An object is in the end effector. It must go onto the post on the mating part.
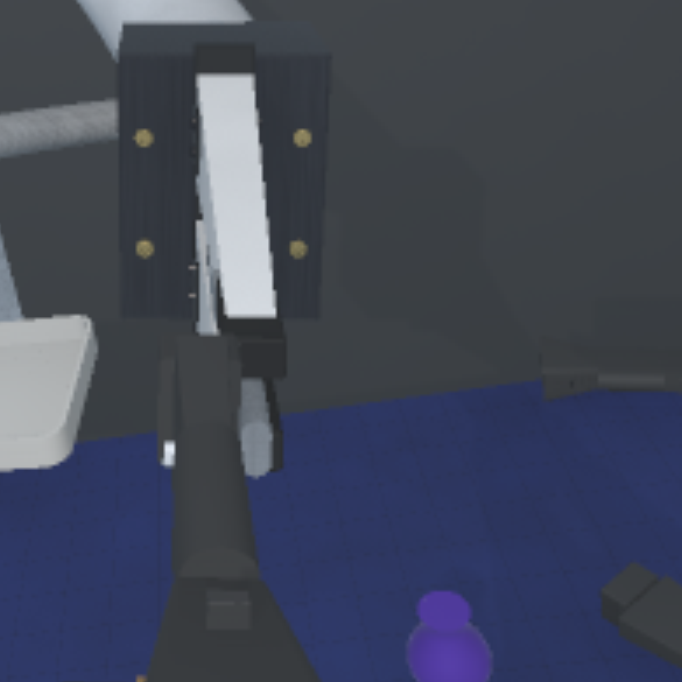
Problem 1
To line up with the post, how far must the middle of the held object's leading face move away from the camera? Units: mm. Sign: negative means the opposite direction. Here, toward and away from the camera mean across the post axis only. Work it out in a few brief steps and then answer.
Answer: Leading end at (196, 383), post at (256, 449)
Gap along the axis ≈ 2.1 mm
Pushed straight on, it lands at (196, 376)
Its miss has a component of 77.0 px closer to the camera
Scale that way ≈ 5.14 px/mm
Offset = 77.0 / 5.14 = 15.0 mm
Answer: 15.0
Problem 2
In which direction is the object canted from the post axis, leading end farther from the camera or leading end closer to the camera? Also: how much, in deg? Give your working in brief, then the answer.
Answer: Leading end at (196, 383)
50 mm back along its center line: (213, 589)
If it were straight, that would be at (208, 596)
The difference has a component of 7.2 px closer to the camera
At about 6.83 px/mm, that's 7.2 / 6.83 = 1.1 mm
Its tail end leans asin(1.1 / 50) = 1° that way, so its leading end points farther from the camera
Answer: 1 degree farther
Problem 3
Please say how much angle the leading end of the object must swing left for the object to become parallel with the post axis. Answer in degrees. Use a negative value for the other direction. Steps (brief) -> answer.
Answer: Leading end at (196, 383)
50 mm back along its center line: (213, 589)
If it were straight, that would be at (208, 596)
The difference has a component of 6.0 px right
At about 8.21 px/mm, that's 6.0 / 8.21 = 0.7 mm
Its tail end leans asin(0.7 / 50) = 1° that way, so its leading end points left
Answer: -1
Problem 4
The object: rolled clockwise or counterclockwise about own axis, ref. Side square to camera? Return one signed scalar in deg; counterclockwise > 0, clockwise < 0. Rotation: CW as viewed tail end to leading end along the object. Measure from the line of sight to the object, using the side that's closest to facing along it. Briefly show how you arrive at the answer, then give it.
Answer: Across its leading end, its midline runs from (157, 382) to (235, 384)
Square to the camera, that would run from (157, 386) to (235, 380)
So it's rolled about 6° clockwise
Answer: -6
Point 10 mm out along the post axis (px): (261, 484)
